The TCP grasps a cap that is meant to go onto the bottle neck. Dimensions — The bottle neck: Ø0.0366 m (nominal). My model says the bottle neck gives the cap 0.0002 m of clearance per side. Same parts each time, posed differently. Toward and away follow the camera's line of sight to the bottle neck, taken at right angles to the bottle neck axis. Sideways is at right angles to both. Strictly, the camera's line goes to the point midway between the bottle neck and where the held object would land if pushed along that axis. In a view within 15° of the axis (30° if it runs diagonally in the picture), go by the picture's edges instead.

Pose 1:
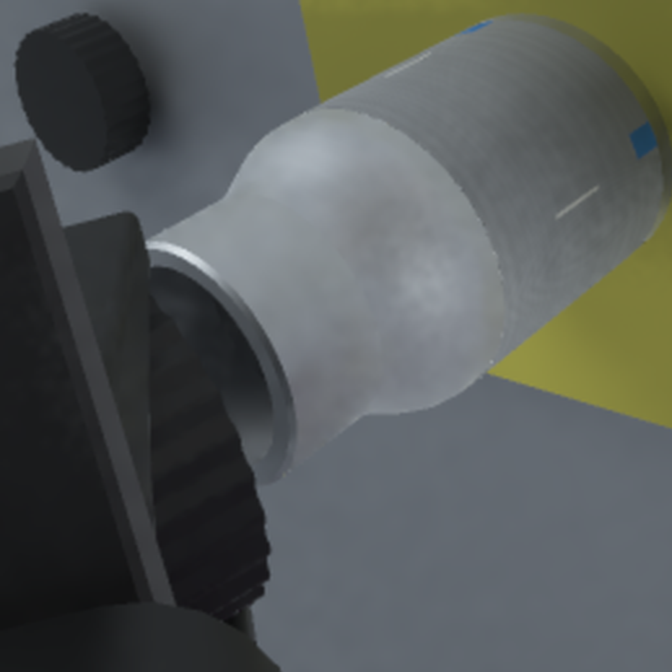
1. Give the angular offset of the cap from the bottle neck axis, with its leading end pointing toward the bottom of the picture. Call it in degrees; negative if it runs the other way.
6
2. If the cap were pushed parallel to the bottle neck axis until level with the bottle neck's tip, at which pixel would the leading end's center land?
(248,379)
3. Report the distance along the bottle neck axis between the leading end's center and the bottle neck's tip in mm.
14.0 mm

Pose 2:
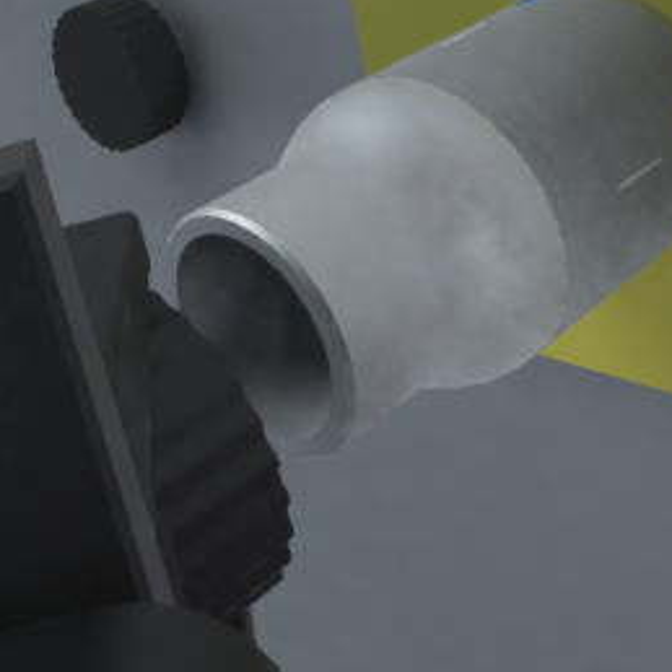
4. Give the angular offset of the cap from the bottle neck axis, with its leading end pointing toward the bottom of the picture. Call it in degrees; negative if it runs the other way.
0
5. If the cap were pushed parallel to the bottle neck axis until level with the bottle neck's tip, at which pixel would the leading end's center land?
(277,360)
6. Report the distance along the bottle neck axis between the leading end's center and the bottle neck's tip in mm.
19.0 mm

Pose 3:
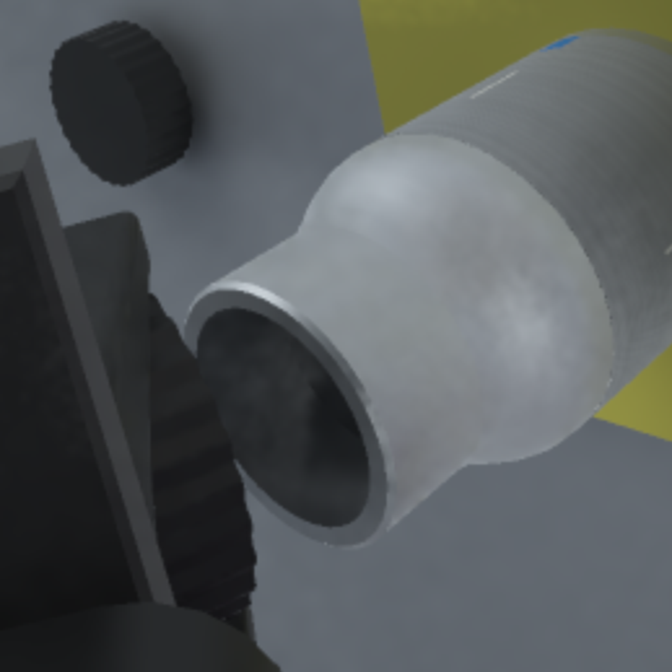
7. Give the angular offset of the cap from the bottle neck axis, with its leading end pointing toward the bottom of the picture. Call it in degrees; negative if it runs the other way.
11
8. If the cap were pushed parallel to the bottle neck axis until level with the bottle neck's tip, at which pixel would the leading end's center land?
(244,385)
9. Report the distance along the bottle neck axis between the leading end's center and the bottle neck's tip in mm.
13.2 mm

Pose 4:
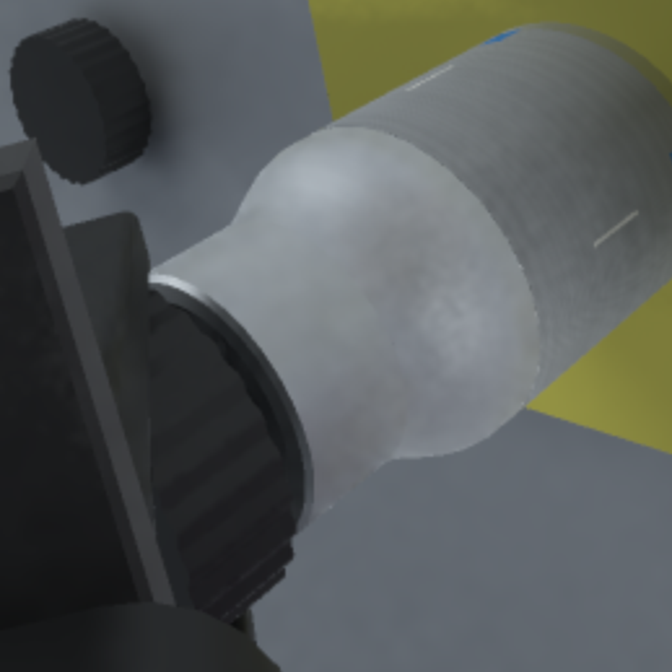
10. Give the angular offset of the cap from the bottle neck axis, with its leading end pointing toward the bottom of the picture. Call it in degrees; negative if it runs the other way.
0
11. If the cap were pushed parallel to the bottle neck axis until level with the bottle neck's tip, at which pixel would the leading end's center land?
(200,410)
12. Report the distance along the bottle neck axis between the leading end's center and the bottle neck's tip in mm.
5.5 mm

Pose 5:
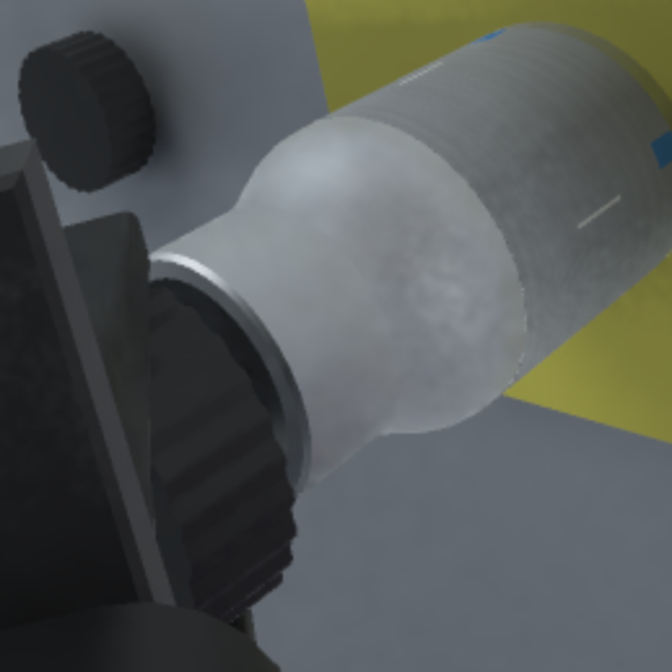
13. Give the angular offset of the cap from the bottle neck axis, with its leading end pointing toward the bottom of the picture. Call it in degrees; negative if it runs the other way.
2
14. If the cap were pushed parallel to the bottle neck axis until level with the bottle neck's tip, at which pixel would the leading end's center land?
(231,393)
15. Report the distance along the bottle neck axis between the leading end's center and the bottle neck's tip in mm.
10.8 mm

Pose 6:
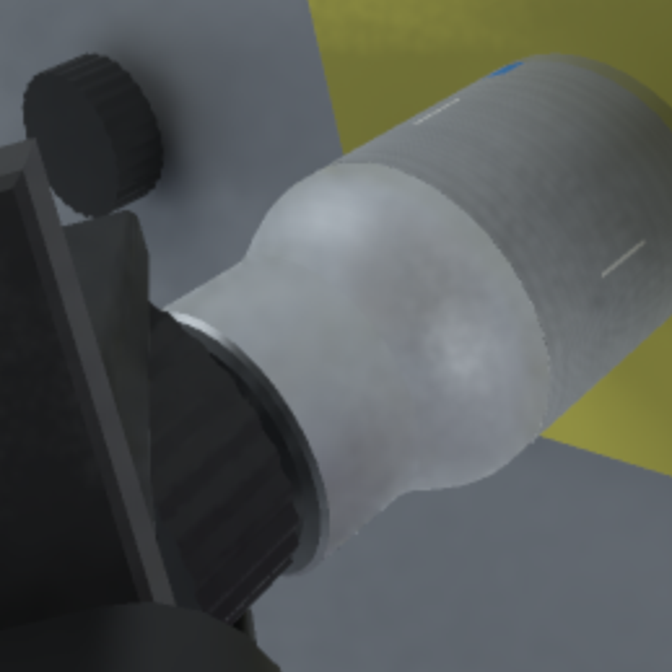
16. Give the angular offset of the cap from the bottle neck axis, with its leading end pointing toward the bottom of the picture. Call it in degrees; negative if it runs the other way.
-5
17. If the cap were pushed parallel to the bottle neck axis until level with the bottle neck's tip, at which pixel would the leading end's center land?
(205,400)
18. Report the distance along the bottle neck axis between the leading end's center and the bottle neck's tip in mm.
6.6 mm

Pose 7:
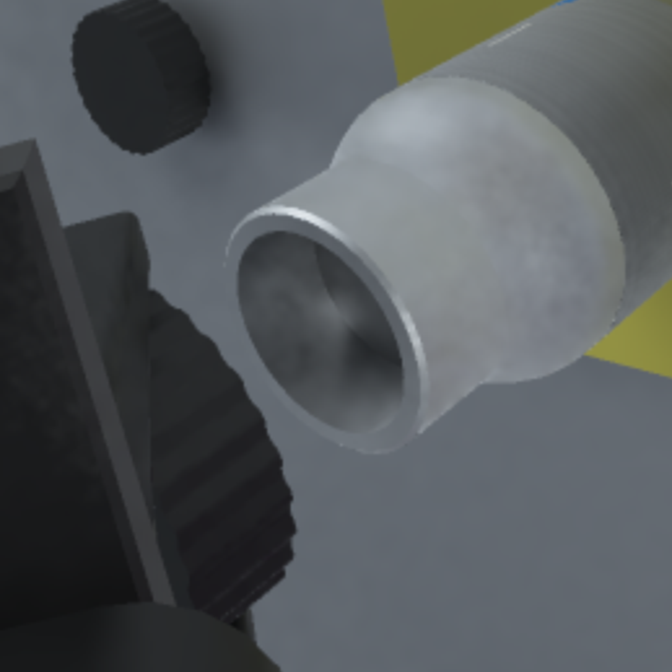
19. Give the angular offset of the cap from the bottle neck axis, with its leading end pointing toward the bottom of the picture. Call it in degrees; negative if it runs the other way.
0
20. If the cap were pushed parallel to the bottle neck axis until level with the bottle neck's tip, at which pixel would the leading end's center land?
(314,332)
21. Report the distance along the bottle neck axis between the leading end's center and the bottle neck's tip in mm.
26.9 mm
